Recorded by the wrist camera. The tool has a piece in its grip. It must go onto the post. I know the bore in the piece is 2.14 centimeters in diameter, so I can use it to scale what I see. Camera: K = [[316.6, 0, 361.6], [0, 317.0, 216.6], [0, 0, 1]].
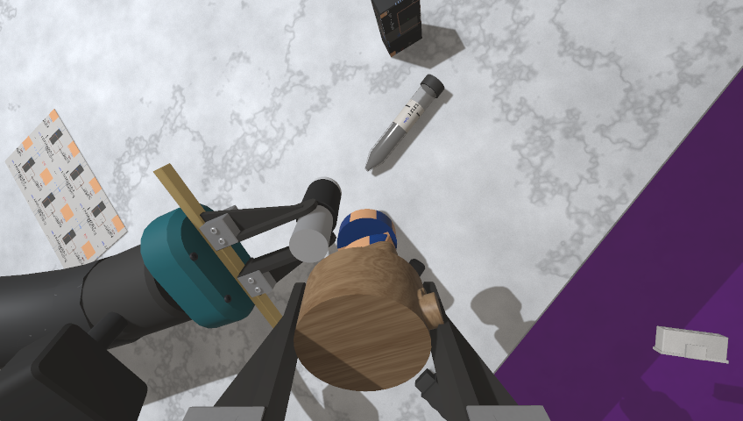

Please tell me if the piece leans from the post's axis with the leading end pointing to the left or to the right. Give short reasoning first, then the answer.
Leading end at [367, 234]
50 mm back along its center line: [364, 303]
If it were straight, that would be at [369, 301]
The difference has a component of 4.5 px to the left
At about 2.73 px/mm, that's 4.5 / 2.73 = 1.6 mm
Its tail end leans asin(1.6 / 50) = 2° that way, so its leading end points to the right
Answer: right

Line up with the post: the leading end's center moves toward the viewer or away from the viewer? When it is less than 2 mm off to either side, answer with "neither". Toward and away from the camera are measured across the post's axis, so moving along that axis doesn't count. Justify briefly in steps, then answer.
Leading end at [367, 234], post at [308, 246]
Gap along the axis ≈ 5.6 mm
Pushed straight on, it lands at [367, 229]
Its miss has a component of 25.3 px toward the viewer
Scale that way ≈ 1.65 px/mm
Offset = 25.3 / 1.65 = 15.3 mm
Answer: away

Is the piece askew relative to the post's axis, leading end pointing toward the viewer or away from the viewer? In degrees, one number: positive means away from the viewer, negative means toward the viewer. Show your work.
If it were straight, the piece would be seen about 29° from end-on
It's seen about 30° from end-on
Its tail end leans 30 - 29 = 1° away from the viewer, so its leading end points toward the viewer
Answer: -1

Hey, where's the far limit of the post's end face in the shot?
[307, 262]

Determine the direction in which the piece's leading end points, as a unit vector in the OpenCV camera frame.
[0.04, -0.46, 0.89]

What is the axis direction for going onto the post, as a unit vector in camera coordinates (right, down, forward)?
[0.00, -0.44, 0.90]

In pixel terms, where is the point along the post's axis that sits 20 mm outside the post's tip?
[302, 268]
